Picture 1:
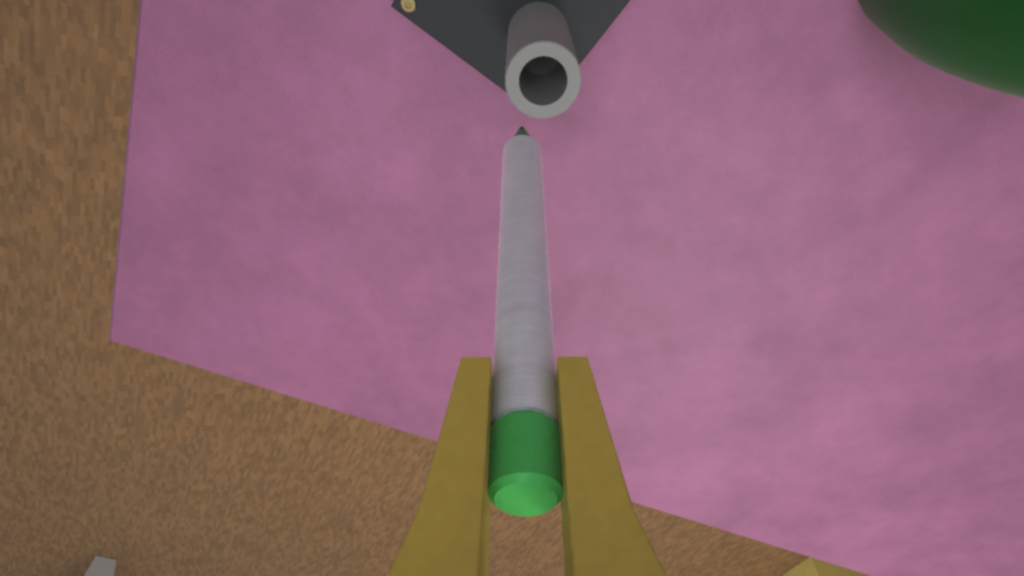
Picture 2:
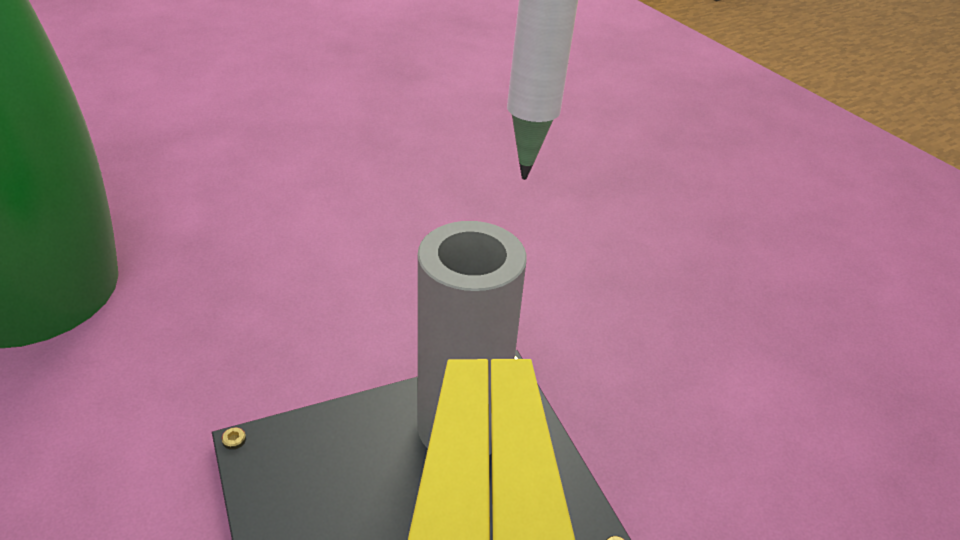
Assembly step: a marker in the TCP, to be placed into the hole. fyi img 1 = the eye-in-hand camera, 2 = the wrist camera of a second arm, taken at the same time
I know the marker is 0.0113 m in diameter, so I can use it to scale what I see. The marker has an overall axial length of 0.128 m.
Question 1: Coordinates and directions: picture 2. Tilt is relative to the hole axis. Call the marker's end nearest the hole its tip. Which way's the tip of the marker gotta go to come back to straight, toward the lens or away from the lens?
Away
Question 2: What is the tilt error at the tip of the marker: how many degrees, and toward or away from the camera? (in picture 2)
3° toward the camera
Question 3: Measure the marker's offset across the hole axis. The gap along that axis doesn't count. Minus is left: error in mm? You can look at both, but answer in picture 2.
10 mm
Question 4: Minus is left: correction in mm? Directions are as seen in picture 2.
-10 mm
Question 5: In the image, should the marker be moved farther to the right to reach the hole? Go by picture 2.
No
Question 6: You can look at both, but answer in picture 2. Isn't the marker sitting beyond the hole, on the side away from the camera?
Yes
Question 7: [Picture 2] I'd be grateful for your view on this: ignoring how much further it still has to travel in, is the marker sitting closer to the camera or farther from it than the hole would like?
farther
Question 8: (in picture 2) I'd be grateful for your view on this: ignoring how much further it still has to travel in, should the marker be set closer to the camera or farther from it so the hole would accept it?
closer
